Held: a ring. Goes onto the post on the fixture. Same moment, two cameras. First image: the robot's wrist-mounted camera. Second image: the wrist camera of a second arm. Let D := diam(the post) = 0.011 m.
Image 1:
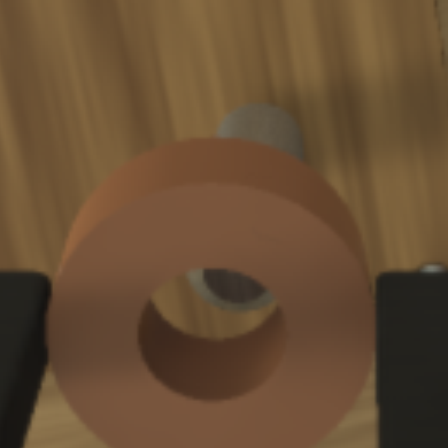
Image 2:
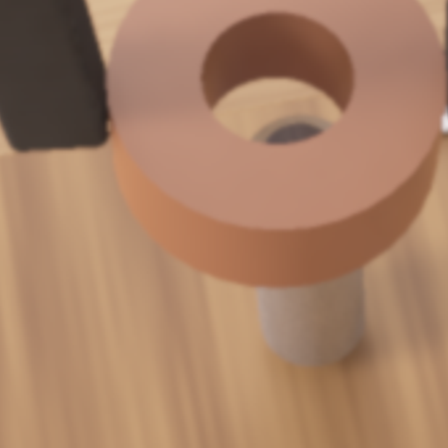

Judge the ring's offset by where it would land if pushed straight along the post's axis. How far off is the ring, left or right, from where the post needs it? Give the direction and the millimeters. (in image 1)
2 mm left

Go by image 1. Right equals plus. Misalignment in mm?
-2 mm

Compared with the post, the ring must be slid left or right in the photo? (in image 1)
Right

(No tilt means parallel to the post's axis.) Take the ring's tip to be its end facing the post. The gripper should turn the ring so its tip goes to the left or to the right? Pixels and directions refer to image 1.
So the tip goes to the right.
